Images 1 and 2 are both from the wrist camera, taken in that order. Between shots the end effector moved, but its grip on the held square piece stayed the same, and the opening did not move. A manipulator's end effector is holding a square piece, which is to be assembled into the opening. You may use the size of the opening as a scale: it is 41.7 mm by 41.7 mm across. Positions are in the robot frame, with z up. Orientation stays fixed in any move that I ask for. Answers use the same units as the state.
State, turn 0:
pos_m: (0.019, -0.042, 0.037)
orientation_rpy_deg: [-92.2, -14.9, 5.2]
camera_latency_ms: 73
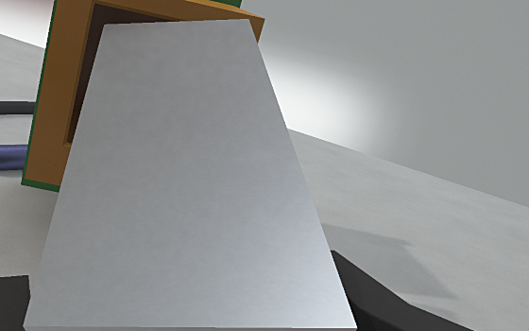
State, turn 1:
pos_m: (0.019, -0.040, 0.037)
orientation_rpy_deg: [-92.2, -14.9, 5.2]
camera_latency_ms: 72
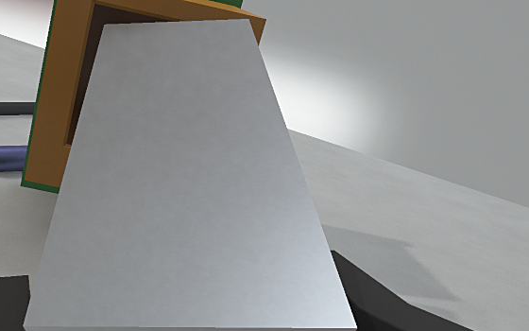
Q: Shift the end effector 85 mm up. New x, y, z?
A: (0.019, -0.040, 0.122)
